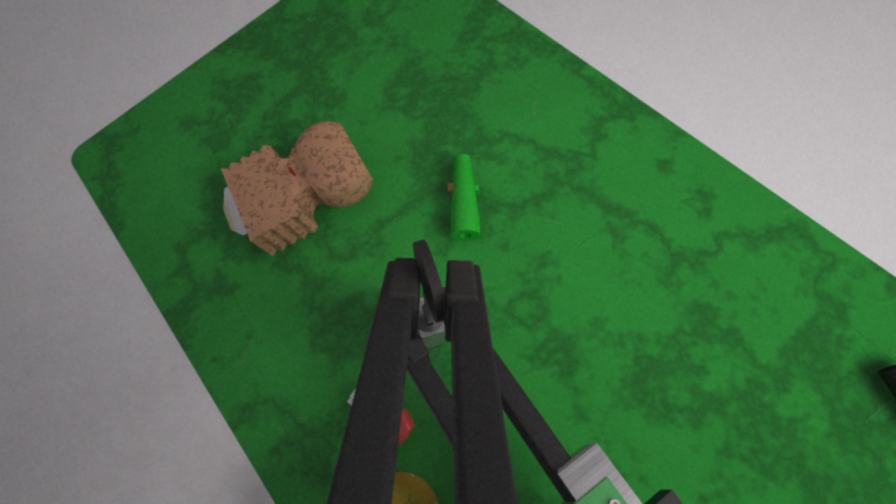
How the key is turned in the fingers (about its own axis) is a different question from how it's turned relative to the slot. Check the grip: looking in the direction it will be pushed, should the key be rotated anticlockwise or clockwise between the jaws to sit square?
It should be rotated clockwise between the jaws.
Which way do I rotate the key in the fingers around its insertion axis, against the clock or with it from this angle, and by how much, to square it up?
With the clock, 20.2°
